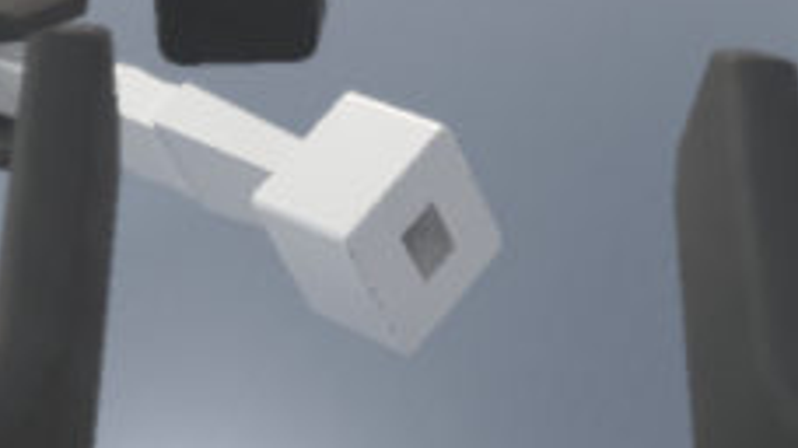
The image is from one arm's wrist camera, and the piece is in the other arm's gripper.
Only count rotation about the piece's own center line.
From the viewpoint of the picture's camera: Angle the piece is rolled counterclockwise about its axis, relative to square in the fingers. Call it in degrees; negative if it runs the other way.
26
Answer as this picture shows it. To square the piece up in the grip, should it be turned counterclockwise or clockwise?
clockwise
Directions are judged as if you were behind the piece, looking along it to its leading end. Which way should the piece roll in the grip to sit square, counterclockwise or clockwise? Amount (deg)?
counterclockwise, 26 degrees
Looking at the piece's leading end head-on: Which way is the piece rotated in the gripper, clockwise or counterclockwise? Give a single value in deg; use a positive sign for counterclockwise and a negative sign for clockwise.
26
